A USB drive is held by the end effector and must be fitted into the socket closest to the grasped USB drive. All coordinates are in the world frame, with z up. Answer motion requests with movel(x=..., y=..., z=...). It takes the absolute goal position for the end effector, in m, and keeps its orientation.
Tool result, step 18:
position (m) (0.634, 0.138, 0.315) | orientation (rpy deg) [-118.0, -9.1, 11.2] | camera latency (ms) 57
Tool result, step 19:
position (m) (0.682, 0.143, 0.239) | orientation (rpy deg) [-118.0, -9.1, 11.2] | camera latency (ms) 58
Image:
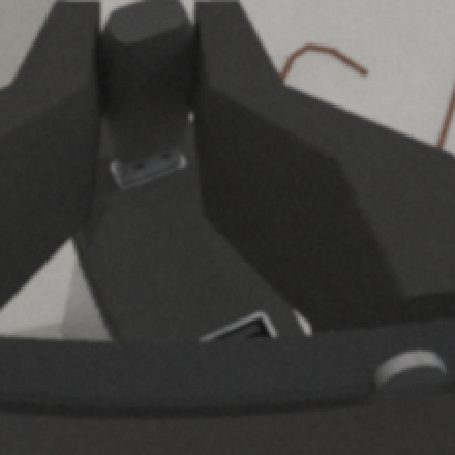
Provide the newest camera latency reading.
58 ms
